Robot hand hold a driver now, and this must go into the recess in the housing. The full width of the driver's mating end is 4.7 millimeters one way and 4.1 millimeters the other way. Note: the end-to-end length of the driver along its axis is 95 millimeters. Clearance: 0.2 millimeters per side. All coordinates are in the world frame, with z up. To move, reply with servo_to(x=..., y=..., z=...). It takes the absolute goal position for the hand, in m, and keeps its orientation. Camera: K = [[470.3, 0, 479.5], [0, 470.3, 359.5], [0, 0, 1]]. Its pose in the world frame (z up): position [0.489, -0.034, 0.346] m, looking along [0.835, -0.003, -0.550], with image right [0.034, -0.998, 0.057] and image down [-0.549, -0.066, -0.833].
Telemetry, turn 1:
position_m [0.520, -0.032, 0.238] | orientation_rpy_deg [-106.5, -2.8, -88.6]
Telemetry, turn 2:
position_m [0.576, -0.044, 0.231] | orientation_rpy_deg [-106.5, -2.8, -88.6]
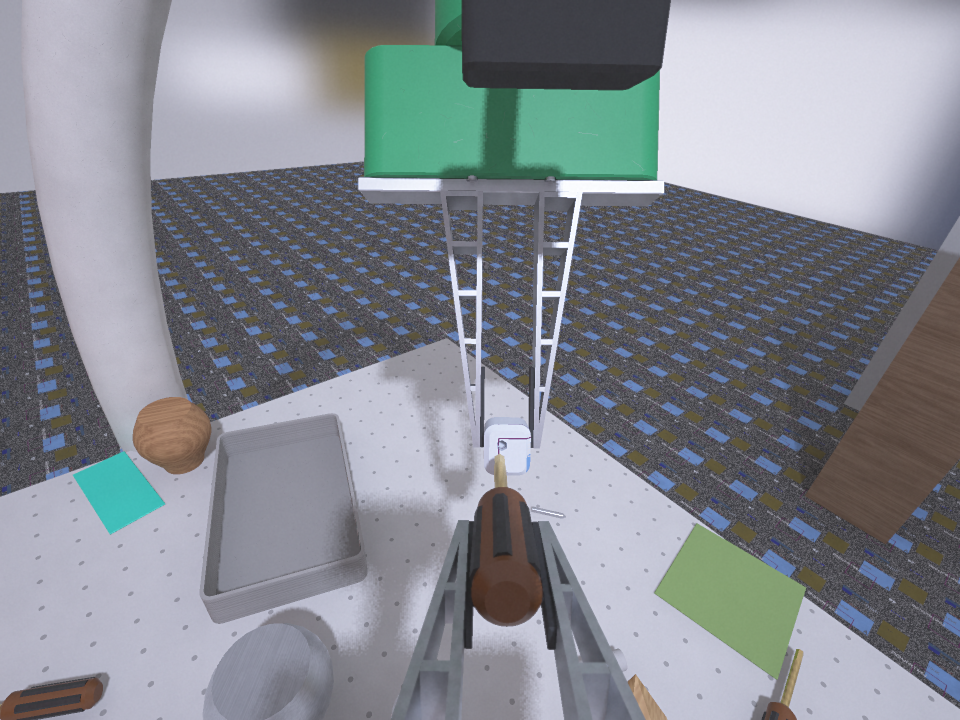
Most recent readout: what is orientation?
[-106.5, -2.8, -88.6]
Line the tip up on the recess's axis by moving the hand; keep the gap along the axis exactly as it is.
servo_to(x=0.577, y=-0.045, z=0.233)
